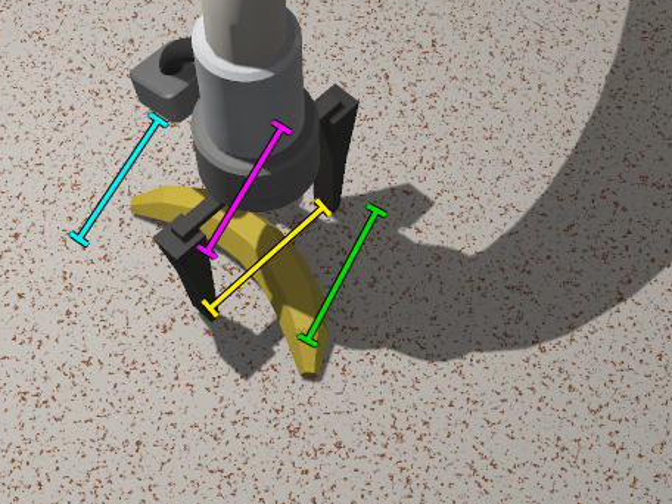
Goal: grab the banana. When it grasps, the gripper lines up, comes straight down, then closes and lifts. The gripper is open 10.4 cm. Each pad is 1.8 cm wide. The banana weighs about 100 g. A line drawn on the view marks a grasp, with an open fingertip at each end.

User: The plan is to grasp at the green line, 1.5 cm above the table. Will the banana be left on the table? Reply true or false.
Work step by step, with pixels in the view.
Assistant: Open fingertips: (307, 340) and (376, 210)
Way in: a finger hits the banana at (297, 330).
Answer: true
